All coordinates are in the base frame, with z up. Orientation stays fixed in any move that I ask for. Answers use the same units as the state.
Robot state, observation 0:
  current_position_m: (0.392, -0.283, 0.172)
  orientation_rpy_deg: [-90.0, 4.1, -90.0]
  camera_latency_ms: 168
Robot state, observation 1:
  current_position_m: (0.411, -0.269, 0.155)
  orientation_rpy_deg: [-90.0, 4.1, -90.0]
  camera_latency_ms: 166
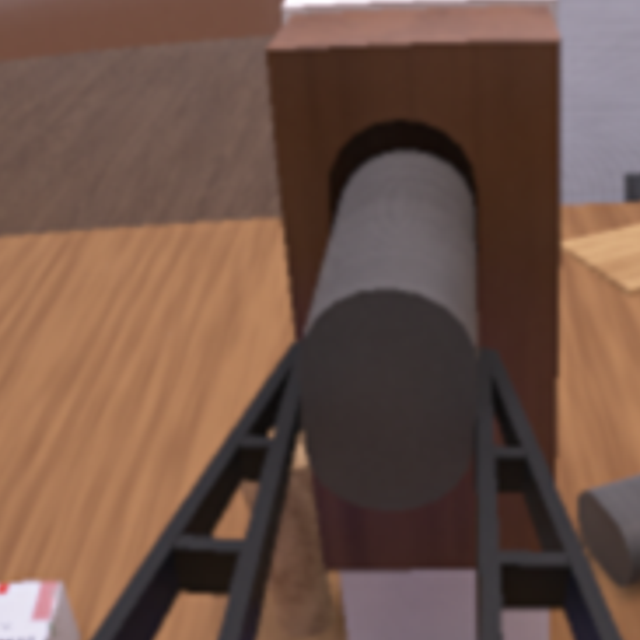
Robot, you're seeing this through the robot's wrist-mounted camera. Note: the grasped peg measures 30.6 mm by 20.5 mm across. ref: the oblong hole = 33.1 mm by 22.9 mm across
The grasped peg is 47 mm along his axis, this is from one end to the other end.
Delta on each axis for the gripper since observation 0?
(0.019, 0.014, -0.017)

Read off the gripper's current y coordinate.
-0.269 m
